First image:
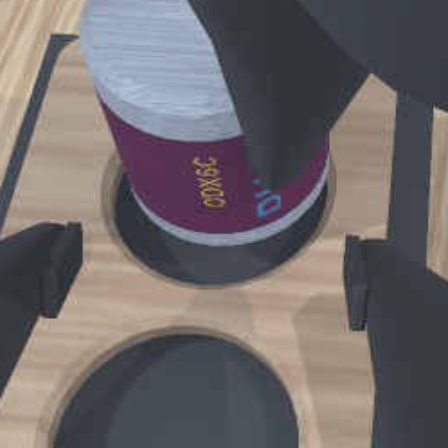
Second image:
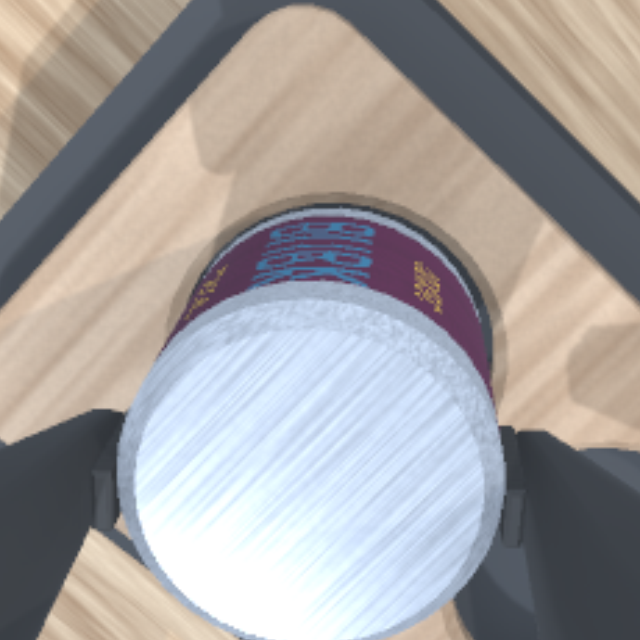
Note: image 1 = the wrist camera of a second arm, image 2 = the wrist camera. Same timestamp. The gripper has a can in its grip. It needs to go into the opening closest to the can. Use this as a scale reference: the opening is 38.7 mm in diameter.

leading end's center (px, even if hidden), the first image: [230, 164]
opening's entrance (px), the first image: [218, 183]
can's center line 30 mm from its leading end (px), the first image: [208, 52]
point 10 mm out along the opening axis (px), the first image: [211, 151]
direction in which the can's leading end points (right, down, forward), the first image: [0.02, 0.54, 0.84]
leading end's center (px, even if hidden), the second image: [336, 348]
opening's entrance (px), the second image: [337, 361]
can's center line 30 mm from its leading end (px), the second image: [318, 450]
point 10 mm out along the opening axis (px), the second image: [332, 390]
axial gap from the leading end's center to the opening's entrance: 3.5 mm
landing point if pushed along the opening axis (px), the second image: [337, 338]
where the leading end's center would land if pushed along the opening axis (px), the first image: [232, 175]
